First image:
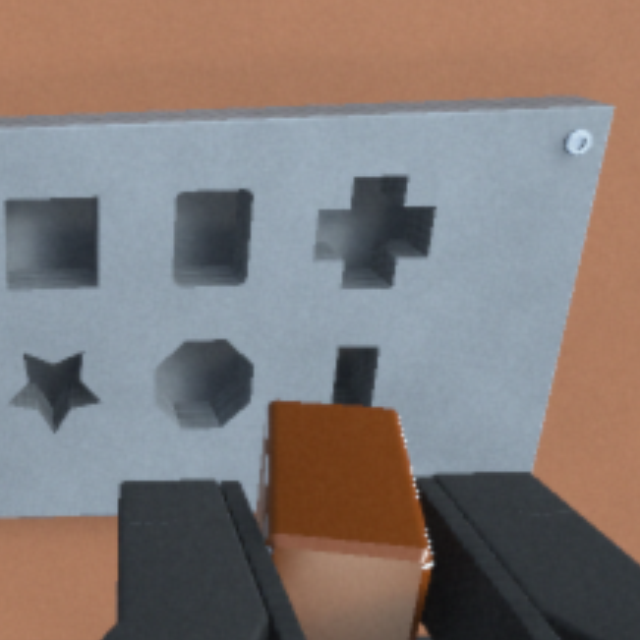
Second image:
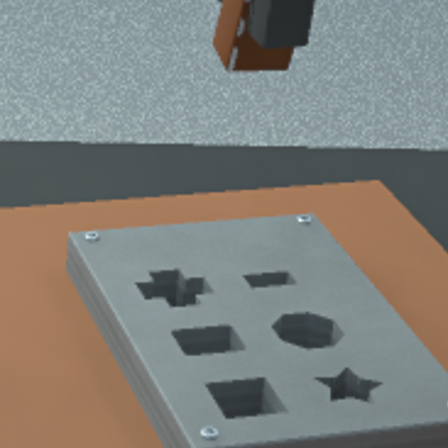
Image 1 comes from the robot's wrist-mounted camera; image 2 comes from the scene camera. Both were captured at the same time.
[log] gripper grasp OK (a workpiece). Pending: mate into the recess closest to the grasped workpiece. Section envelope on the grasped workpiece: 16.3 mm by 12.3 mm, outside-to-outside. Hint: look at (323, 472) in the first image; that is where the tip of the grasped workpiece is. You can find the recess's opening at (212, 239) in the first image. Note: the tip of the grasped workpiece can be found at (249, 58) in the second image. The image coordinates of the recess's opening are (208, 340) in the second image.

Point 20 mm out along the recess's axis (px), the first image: (235, 273)
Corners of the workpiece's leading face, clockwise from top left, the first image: (274, 403), (390, 411), (369, 538), (261, 527)
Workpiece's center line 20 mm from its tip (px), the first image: (333, 594)
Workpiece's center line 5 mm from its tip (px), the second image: (254, 40)
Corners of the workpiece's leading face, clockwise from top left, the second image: (214, 45), (271, 44), (285, 70), (227, 71)
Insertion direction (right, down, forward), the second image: [-0.06, 0.87, 0.48]
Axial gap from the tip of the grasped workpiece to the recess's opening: 82.0 mm
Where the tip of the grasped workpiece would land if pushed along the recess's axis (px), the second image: (217, 346)
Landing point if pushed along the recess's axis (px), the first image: (190, 246)
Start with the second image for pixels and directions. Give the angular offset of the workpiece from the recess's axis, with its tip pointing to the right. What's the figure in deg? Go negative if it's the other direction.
-7
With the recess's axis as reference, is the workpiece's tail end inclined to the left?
No
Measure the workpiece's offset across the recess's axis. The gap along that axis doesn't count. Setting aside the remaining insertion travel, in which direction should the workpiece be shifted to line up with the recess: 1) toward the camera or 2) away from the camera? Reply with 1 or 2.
2
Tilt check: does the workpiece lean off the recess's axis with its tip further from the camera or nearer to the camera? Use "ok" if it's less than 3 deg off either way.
Further
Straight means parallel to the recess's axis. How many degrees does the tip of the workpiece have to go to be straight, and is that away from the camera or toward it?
11°, toward the camera
